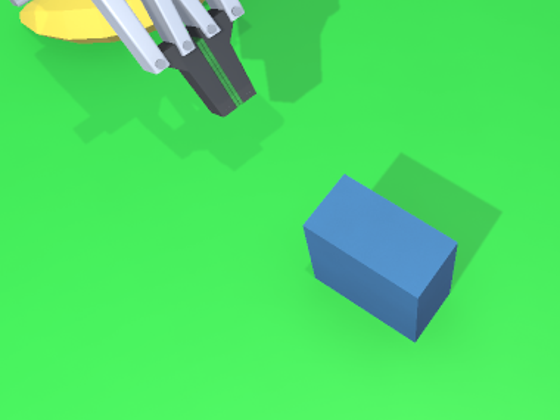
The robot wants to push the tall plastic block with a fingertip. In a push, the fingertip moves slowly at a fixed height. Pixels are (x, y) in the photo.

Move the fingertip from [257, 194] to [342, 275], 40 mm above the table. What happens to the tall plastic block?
It slides, and turns counterclockwise by about 20° (seen from above).
